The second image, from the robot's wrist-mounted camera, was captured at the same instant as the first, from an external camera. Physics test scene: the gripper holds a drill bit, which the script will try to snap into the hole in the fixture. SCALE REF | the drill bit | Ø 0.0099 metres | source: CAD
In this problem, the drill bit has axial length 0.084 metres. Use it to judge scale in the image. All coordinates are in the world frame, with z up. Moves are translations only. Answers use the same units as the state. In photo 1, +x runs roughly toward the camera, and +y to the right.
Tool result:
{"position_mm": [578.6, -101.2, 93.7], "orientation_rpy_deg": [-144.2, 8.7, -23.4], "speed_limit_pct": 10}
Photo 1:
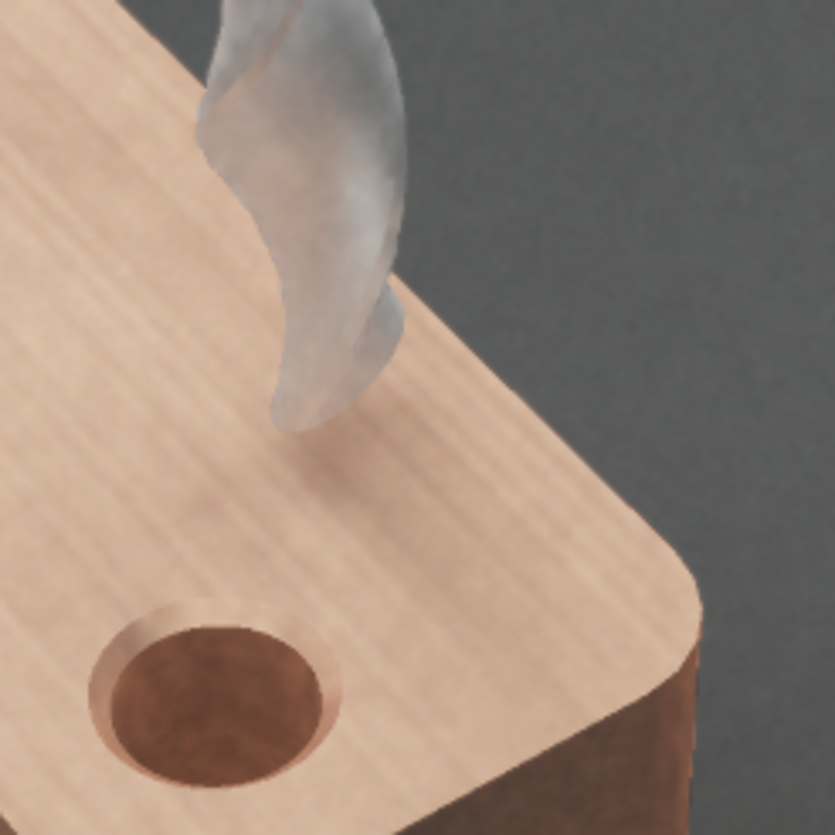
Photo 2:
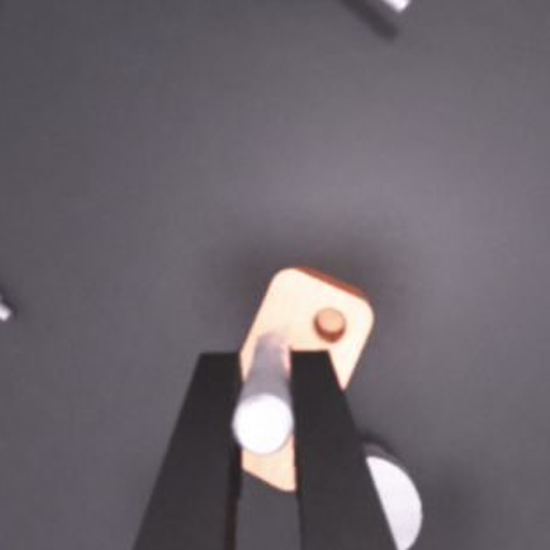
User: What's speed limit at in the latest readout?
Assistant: 10%
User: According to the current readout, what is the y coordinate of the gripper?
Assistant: -101.2 mm
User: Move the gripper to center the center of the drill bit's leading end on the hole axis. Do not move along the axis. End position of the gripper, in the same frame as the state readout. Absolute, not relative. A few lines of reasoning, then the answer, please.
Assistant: Now at [578.6, -101.2, 93.7]
Move by [19.7, -3.9, 0.0]
x: 578.6 + 19.7 = 598.3
y: -101.2 - 3.9 = -105.1
z: 93.7 + 0.0 = 93.7
So: [598.3, -105.1, 93.7]
